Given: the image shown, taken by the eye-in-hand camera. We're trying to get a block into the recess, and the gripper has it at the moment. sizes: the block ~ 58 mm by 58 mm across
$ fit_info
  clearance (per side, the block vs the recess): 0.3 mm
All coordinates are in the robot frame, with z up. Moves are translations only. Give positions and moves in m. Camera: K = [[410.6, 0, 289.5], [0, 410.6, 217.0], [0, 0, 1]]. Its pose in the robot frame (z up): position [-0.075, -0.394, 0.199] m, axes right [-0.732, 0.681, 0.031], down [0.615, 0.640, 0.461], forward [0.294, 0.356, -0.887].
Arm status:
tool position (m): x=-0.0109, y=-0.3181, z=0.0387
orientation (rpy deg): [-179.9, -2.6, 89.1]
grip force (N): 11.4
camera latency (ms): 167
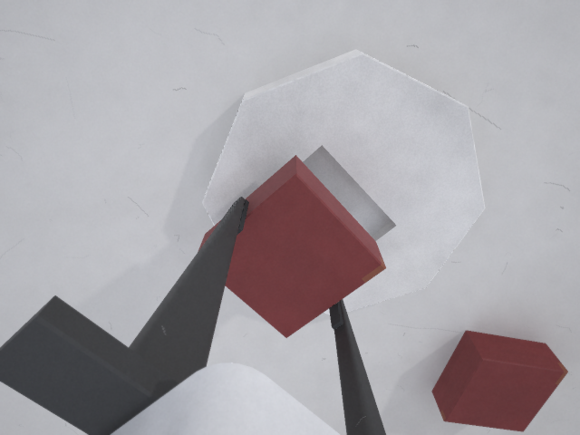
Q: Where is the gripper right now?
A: x=-0.0109, y=-0.3181, z=0.0387
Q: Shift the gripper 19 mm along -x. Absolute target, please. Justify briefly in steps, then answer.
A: Now at x=-0.0109, y=-0.3181, z=0.0387
Move by x=-0.0190, y=0.0000, z=0.0000
x: -0.0109 - 0.0190 = -0.0299
y: -0.3181 + 0.0000 = -0.3181
z: 0.0387 + 0.0000 = 0.0387
Answer: x=-0.0299, y=-0.3181, z=0.0387
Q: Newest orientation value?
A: [-179.9, -2.6, 89.1]
